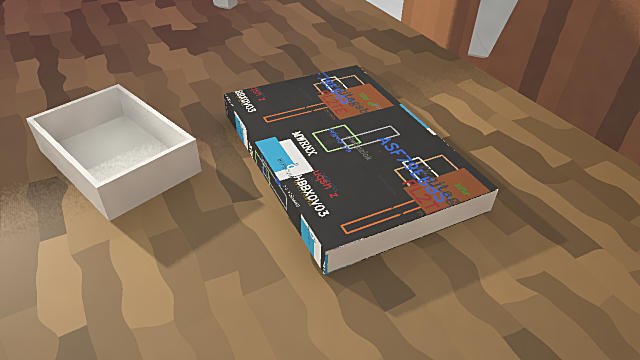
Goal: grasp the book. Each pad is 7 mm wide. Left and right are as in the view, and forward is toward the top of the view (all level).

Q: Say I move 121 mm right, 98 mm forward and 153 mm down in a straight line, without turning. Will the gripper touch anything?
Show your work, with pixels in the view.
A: Path of the gripper's tip: [342, 27] to [487, 174]
Height above the table: 183 mm to 30 mm
Nothing is in the way.
Answer: No
